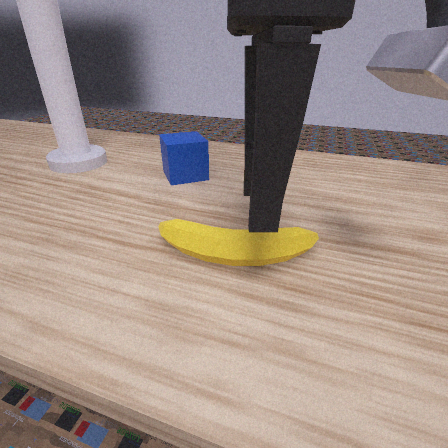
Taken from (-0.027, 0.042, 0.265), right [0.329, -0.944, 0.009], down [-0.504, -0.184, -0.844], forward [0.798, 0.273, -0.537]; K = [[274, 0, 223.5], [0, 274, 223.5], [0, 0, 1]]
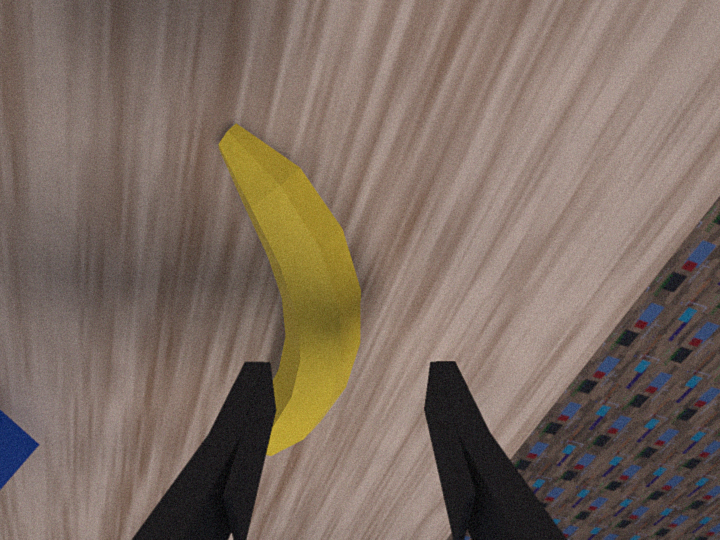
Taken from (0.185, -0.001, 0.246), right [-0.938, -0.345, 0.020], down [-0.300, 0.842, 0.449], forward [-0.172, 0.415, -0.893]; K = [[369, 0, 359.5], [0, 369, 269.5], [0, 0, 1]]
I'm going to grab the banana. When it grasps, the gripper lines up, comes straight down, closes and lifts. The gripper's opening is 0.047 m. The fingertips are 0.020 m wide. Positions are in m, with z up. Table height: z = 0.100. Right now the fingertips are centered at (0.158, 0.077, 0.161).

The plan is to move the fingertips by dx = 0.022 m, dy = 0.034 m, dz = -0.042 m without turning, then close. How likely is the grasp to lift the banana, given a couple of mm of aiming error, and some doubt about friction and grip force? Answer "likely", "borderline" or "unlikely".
unlikely

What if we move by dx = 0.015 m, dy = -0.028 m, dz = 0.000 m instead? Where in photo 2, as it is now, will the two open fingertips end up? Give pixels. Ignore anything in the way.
(244, 299) and (418, 299)

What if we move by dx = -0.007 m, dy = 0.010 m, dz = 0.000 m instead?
(287, 414) and (433, 413)

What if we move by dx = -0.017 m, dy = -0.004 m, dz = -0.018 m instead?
(333, 351) and (465, 351)
